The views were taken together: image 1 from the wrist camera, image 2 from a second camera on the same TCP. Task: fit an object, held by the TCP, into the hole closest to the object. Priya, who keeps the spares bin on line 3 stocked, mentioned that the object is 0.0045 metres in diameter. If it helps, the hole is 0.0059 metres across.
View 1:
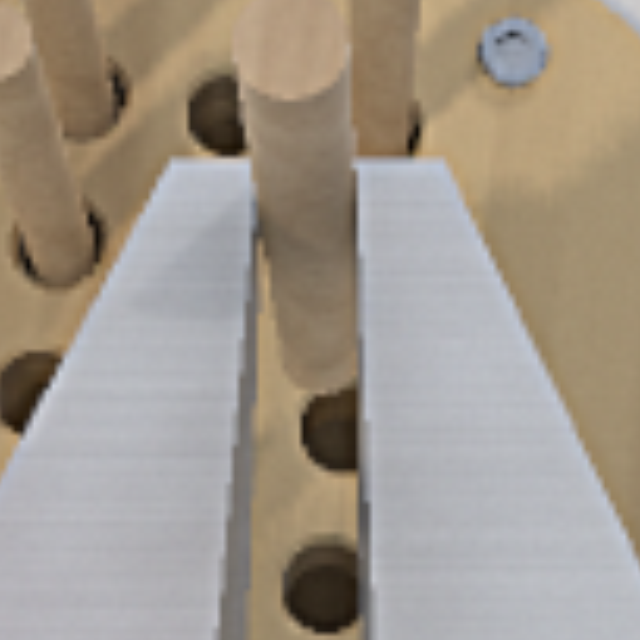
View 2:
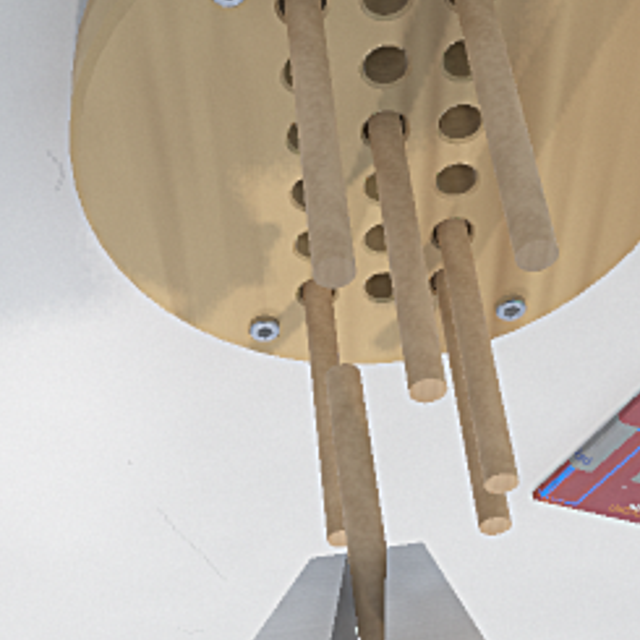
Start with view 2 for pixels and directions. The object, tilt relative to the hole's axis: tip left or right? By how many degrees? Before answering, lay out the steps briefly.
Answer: Tip at (342, 375)
30 mm back along its center line: (371, 583)
If it were straight, that would be at (366, 583)
The difference has a component of 4.9 px right
At about 8.98 px/mm, that's 4.9 / 8.98 = 0.5 mm
Its back end leans asin(0.5 / 30) = 1° that way, so its tip points left
Answer: 1° left
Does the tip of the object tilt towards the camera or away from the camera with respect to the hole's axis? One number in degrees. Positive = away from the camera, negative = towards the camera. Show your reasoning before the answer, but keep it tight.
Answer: Tip at (342, 375)
30 mm back along its center line: (371, 583)
If it were straight, that would be at (366, 583)
The difference has a component of 0.1 px towards the camera
At about 4.41 px/mm, that's 0.1 / 4.41 = 0.0 mm
Its back end leans asin(0.0 / 30) = 0° that way
Answer: 0
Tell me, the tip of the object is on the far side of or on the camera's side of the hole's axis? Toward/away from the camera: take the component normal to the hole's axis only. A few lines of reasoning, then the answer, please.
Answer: Tip at (342, 375), hole at (312, 194)
Gap along the axis ≈ 35.6 mm
Pushed straight in, it lands at (320, 179)
Its miss has a component of 13.2 px towards the camera
Scale that way ≈ 5.31 px/mm
Offset = 13.2 / 5.31 = 2.5 mm
Answer: Camera's side
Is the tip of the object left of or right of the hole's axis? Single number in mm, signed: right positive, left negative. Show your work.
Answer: Tip at (342, 375), hole at (312, 194)
Gap along the axis ≈ 35.6 mm
Pushed straight in, it lands at (320, 179)
Its miss has a component of 9.3 px right
Scale that way ≈ 7.03 px/mm
Offset = 9.3 / 7.03 = 1.3 mm
Answer: 1.3
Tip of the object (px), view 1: (320, 353)
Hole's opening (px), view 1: (343, 428)
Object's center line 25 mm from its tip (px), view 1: (310, 244)
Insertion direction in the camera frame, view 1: [0.00, 0.39, 0.92]
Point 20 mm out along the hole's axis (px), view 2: (323, 297)
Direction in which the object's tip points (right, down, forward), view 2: [-0.09, -0.82, 0.57]
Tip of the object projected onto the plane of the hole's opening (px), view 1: (321, 464)
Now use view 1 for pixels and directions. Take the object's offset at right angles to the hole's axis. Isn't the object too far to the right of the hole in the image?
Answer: No
